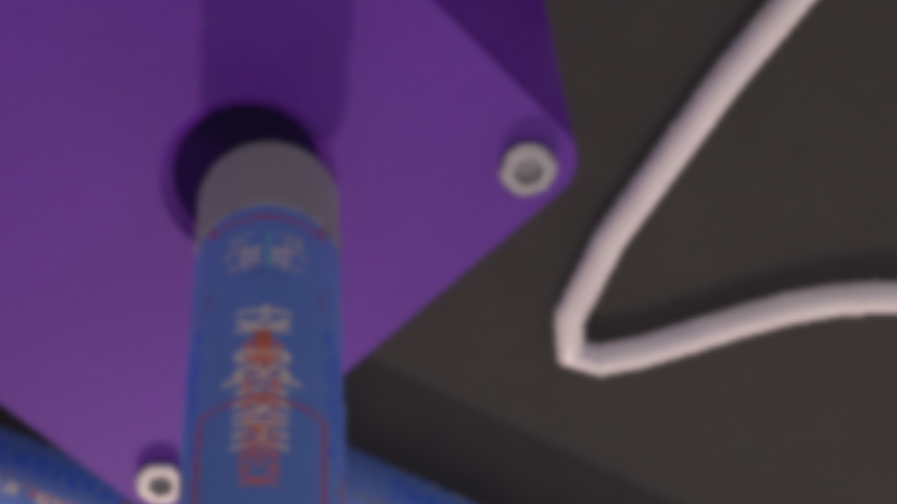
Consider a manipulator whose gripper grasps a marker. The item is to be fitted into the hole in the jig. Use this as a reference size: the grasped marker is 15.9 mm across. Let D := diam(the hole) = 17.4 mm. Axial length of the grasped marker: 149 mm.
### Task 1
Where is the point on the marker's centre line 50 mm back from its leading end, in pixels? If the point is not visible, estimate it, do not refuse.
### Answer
[262, 462]
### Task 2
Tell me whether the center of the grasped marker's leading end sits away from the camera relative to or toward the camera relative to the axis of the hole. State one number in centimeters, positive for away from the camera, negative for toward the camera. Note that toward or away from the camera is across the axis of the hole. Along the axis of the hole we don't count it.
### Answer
0.02
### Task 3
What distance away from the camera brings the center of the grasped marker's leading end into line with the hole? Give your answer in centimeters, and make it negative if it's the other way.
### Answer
-0.02
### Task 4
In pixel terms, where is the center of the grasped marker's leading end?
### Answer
[269, 203]
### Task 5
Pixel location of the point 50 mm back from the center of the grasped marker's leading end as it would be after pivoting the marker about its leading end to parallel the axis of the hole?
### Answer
[272, 475]
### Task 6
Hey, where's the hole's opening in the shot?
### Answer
[247, 180]
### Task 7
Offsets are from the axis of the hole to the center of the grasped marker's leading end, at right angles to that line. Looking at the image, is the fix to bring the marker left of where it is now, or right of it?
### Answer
The fix is to bring it left.
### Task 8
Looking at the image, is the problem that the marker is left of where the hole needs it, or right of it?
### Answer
It's right of it.
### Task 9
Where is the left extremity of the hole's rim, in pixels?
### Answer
[171, 180]
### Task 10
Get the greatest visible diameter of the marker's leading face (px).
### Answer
122 px
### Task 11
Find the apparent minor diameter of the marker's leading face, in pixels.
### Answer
111 px
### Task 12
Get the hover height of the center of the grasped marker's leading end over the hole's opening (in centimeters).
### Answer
0.49 cm
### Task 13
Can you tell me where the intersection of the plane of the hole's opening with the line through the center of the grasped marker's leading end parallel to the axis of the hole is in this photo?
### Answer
[269, 181]
